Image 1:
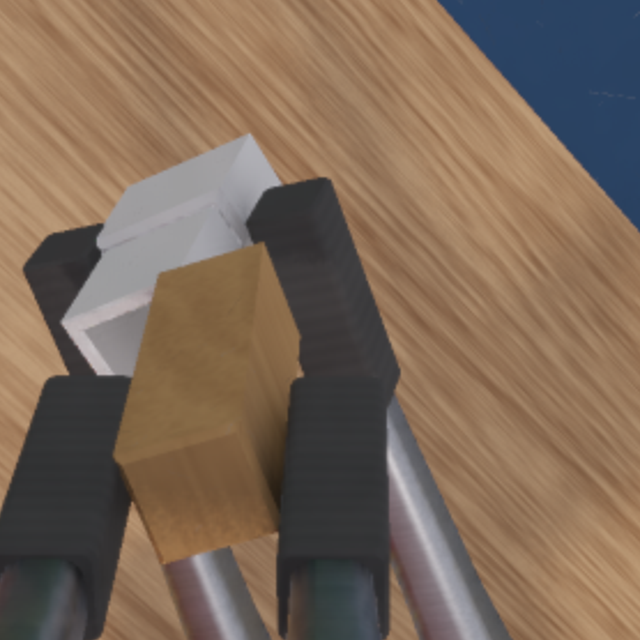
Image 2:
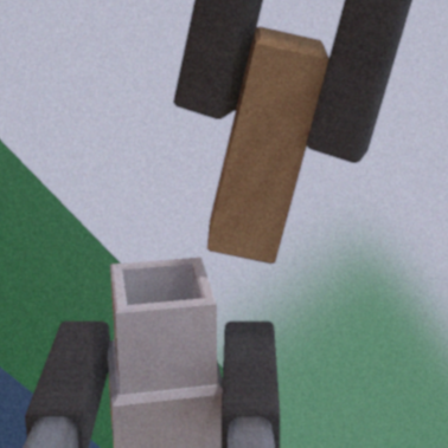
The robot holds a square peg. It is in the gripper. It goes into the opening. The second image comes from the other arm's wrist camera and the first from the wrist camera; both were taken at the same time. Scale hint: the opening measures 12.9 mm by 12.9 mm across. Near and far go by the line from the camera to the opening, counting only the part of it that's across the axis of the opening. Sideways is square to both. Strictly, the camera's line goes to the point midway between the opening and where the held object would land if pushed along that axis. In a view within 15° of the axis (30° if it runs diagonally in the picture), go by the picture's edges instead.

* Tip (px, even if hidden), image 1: [230, 302]
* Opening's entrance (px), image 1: [154, 357]
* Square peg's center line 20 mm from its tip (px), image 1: [216, 392]
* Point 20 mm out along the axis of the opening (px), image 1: [99, 461]
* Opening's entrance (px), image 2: [161, 282]
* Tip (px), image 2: [240, 244]
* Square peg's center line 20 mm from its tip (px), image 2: [265, 143]
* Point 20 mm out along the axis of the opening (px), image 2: [158, 177]
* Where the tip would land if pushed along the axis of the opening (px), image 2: [240, 262]
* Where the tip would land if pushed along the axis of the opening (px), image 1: [238, 284]

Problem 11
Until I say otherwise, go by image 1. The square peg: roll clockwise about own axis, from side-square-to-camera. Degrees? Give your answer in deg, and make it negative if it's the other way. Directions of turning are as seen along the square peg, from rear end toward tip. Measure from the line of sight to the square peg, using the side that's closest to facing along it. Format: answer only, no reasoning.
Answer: -28

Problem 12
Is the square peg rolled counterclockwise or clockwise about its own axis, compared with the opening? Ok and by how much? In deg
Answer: 11° clockwise

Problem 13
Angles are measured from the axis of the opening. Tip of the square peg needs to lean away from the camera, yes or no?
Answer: No

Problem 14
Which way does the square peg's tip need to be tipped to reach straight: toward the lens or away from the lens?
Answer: Toward the lens, by 10°.

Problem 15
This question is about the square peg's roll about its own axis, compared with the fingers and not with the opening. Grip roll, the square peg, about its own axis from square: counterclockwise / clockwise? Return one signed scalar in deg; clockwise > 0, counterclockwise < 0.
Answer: -18

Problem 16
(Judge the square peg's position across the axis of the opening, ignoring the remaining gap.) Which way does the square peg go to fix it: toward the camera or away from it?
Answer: Away from the camera, 15.0 mm.

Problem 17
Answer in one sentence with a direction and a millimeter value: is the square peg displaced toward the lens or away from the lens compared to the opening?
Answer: It is displaced 15.0 mm toward the lens.
